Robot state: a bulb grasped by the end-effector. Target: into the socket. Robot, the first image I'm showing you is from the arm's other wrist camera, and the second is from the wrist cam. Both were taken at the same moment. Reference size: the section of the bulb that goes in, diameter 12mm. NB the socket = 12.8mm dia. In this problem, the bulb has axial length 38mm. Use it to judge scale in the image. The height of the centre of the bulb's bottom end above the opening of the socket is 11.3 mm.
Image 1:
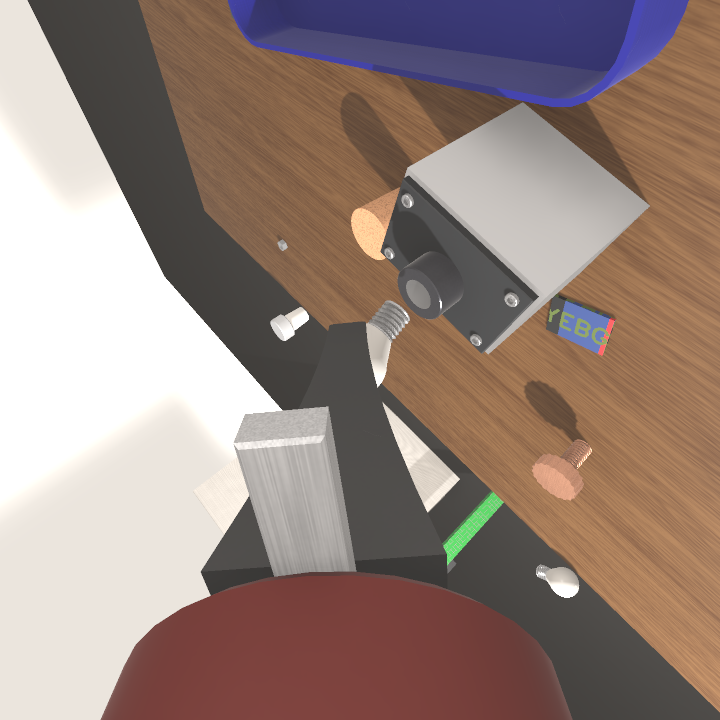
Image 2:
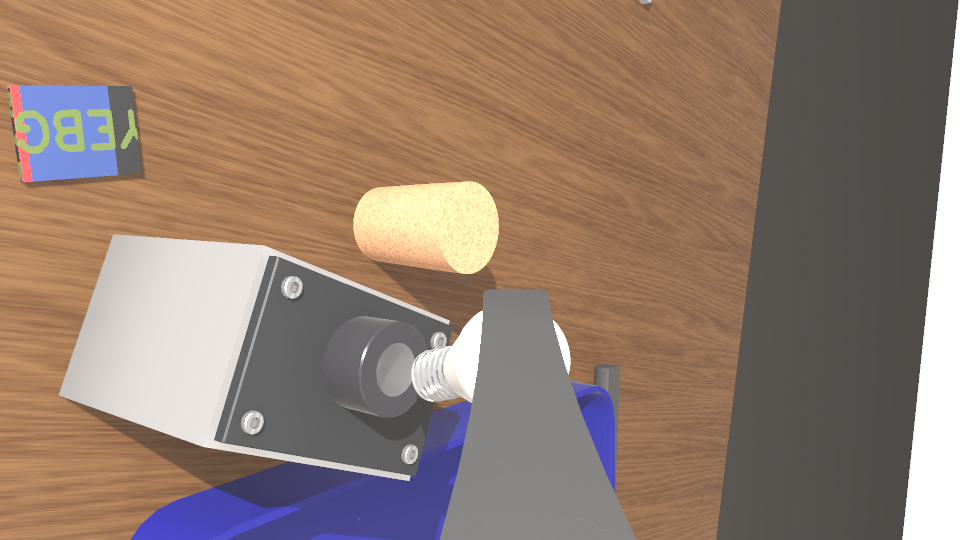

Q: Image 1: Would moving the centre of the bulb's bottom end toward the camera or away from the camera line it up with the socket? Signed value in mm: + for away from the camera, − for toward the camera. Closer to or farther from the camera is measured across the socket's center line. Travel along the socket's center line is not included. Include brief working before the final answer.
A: Image 1: leading end at (398, 310), socket at (418, 294)
Image 2: leading end at (430, 376), socket at (396, 369)
Let g be the gap along the axis, d the offset away from image 1's camera, and s the offset downward in image 1
s ≈ 0.3 mm
In image 1 it looks 9.4 mm out along the axis: 0.84 g + 0.55 d = 9.4
In image 2 it looks 0.0 mm across the axis (down is positive): -0.94 d - 0.34 s = 0.0
Solving: g = 11.3 mm, d = -0.1 mm
Final answer: 0.1
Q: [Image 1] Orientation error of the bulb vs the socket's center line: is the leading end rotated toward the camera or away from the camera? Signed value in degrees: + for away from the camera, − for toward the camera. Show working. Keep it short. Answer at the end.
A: If it were straight, the bulb would be seen about 60° from end-on
It's seen about 71° from end-on
Its rear end leans 71 - 60 = 11° away from the camera, so its leading end points toward the camera
Final answer: -11
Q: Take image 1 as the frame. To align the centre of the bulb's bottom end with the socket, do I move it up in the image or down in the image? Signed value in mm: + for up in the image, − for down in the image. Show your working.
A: Leading end at (398, 310), socket at (418, 294)
Gap along the axis ≈ 11.3 mm
Pushed straight in, it lands at (418, 295)
Its miss has a component of 0.9 px down in the image
Scale that way ≈ 2.61 px/mm
Offset = 0.9 / 2.61 = 0.3 mm
Final answer: 0.3
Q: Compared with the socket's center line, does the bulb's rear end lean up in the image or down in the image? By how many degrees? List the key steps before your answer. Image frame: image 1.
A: Leading end at (398, 310)
10 mm back along its center line: (381, 330)
If it were straight, that would be at (378, 324)
The difference has a component of 6.4 px down in the image
At about 2.72 px/mm, that's 6.4 / 2.72 = 2.4 mm
Its rear end leans asin(2.4 / 10) = 14° that way, so its leading end points up in the image
Final answer: down, 14°
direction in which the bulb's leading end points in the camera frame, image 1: [0.62, -0.76, 0.19]
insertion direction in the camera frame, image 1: [0.74, -0.56, 0.38]
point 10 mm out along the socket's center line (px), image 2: (426, 375)
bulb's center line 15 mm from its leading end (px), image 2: (474, 367)
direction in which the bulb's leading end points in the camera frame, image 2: [-0.68, 0.21, 0.70]
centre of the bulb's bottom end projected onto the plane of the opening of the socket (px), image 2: (395, 369)
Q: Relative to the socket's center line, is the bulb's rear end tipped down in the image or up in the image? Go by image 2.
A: up
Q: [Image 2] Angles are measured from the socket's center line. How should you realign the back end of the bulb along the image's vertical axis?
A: Tilt it down
